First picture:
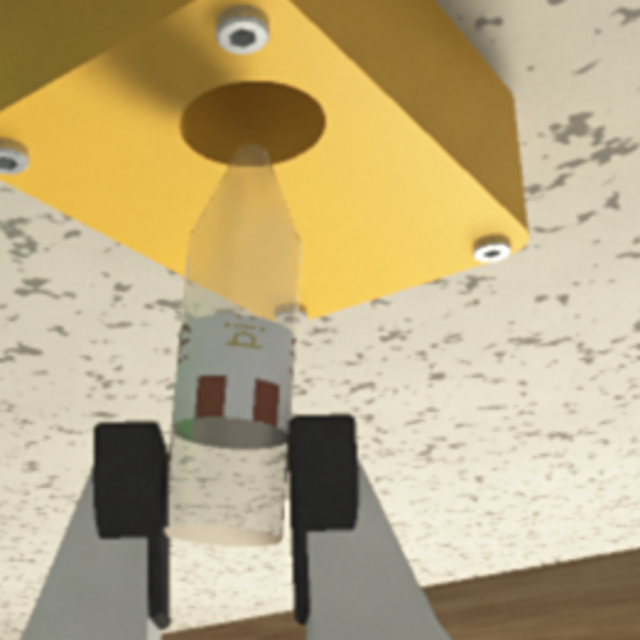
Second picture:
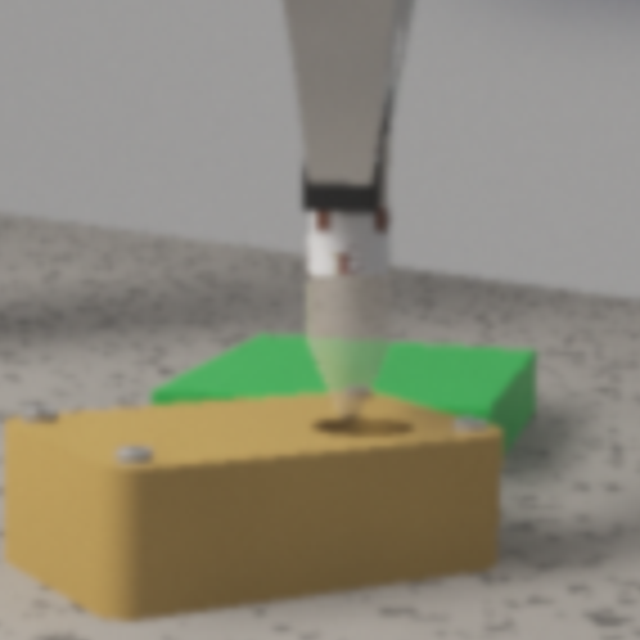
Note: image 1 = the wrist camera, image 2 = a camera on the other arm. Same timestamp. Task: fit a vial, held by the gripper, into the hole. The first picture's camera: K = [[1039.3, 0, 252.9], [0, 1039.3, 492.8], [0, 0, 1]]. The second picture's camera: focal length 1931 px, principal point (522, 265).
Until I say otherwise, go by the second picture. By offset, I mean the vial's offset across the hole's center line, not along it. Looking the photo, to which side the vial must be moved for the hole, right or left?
Right
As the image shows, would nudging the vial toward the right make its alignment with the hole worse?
No
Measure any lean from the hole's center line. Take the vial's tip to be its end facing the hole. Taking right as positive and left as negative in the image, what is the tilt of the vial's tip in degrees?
1.5°
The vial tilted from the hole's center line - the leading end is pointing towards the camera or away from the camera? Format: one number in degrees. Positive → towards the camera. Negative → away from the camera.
6.2
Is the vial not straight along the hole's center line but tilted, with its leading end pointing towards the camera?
Yes
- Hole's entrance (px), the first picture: (252, 126)
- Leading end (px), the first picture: (252, 151)
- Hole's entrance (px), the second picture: (363, 427)
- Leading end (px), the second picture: (349, 415)
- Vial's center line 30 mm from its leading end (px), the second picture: (350, 232)
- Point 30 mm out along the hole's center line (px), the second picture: (369, 244)
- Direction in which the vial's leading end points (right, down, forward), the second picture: [-0.01, 1.00, -0.01]
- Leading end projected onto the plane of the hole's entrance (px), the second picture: (348, 426)
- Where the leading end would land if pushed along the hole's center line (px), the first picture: (252, 138)
